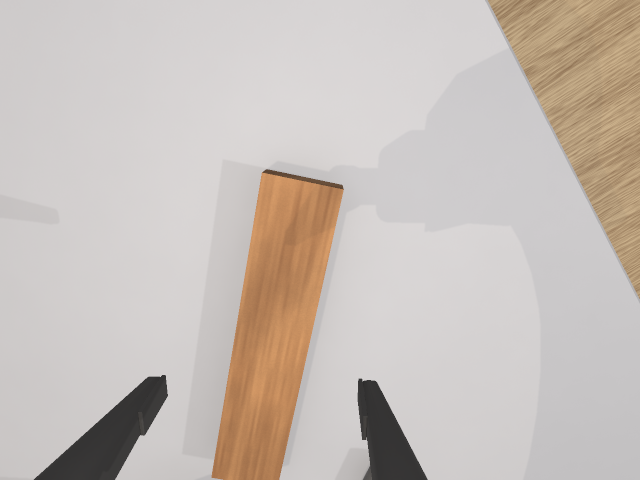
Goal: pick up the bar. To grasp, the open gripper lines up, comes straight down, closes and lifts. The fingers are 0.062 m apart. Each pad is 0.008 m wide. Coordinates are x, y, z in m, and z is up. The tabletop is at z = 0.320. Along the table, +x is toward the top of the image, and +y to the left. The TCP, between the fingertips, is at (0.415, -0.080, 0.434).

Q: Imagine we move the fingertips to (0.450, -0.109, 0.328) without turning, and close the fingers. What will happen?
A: A finger hits the bar on the way in.

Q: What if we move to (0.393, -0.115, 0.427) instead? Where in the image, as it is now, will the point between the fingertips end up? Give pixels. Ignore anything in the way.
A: (365, 430)

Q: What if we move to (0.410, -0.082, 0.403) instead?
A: (278, 350)
